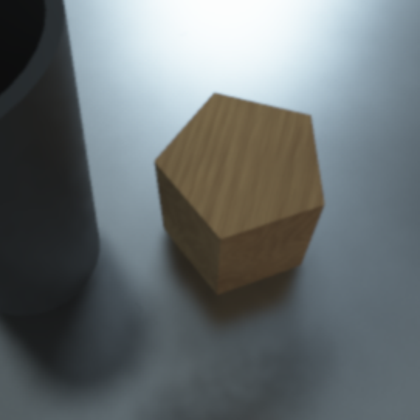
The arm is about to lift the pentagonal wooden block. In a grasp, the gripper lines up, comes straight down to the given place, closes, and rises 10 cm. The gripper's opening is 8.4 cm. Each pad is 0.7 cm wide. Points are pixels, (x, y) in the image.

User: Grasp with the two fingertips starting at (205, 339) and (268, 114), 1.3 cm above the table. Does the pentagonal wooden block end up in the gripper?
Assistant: Yes.
